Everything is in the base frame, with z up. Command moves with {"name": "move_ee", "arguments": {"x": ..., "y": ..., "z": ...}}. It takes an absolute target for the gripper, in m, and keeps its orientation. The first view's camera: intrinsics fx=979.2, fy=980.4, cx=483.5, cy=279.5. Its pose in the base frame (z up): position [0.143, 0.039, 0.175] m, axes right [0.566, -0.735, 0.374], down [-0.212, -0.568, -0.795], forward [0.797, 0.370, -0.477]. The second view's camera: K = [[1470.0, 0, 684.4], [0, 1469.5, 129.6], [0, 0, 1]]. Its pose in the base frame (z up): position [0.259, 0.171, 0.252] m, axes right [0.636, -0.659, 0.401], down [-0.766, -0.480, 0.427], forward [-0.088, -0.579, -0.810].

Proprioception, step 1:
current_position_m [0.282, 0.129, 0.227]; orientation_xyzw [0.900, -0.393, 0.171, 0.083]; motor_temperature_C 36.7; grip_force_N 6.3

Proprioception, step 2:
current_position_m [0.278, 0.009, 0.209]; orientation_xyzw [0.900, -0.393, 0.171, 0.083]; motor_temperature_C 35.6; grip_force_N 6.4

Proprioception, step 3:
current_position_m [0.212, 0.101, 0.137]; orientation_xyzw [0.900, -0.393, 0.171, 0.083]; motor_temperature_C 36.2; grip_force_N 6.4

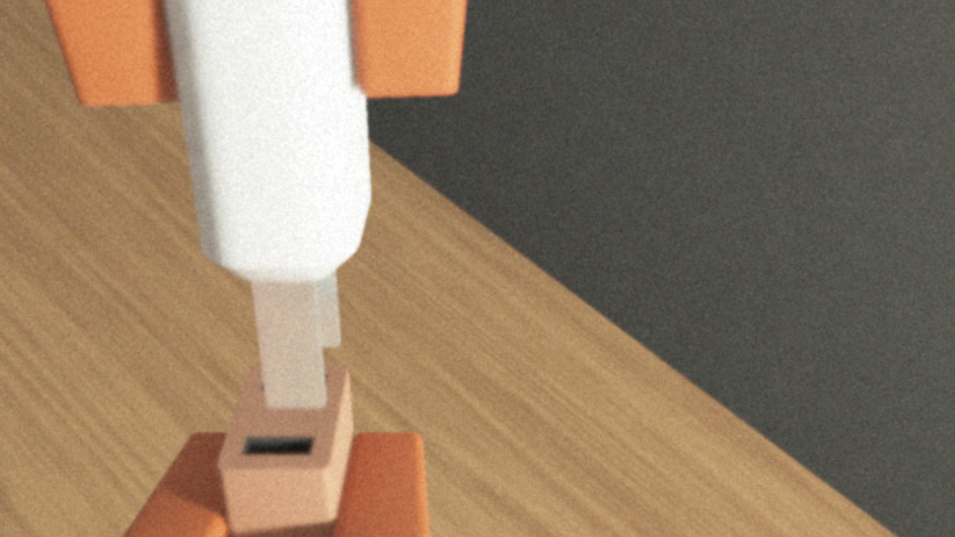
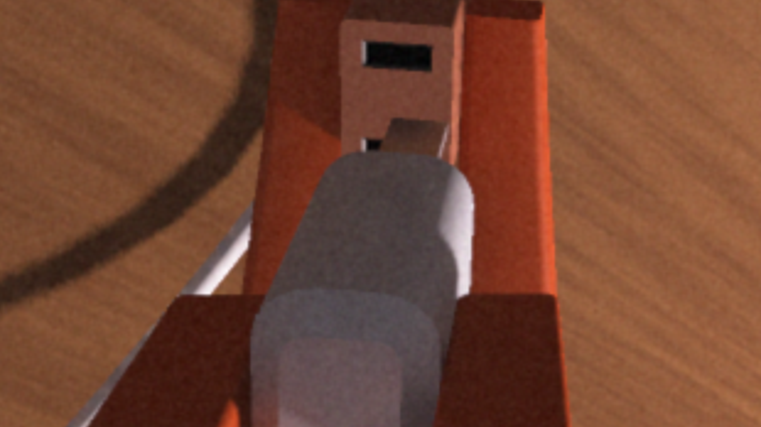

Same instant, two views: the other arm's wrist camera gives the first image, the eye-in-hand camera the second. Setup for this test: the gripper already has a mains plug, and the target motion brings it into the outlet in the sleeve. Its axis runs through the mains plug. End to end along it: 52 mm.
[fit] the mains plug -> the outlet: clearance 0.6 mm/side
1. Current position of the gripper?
[0.212, 0.101, 0.137]
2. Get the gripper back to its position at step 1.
{"name": "move_ee", "arguments": {"x": 0.282, "y": 0.129, "z": 0.227}}
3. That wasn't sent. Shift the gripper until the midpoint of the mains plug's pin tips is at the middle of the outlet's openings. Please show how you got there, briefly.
Now at [0.212, 0.101, 0.137]
Move by [0.003, 0.003, -0.010]
x: 0.212 + 0.003 = 0.215
y: 0.101 + 0.003 = 0.104
z: 0.137 - 0.010 = 0.127
Answer: {"name": "move_ee", "arguments": {"x": 0.215, "y": 0.104, "z": 0.127}}
